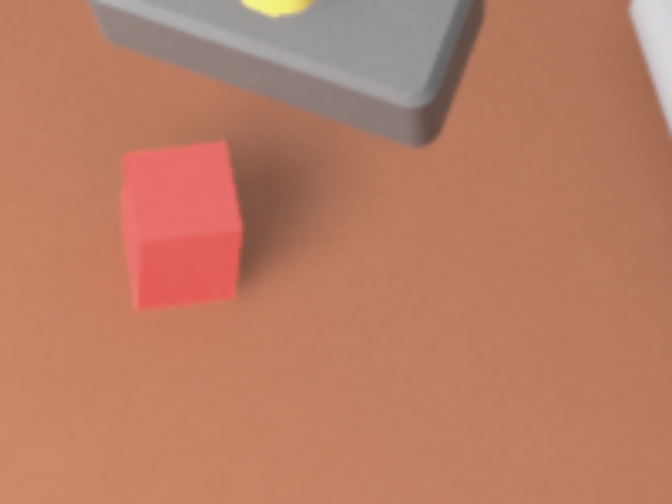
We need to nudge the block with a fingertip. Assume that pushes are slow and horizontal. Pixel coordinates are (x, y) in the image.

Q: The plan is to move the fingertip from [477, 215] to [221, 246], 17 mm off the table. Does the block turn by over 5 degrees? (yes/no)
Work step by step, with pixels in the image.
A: In the image, it goes mostly left.
The center of mass is at [180, 227]. Projected to the push's height, it's at [180, 220].
The push's line passes below the center of mass.
Pushing left, below the center of mass, turns it clockwise.
Answer: yes
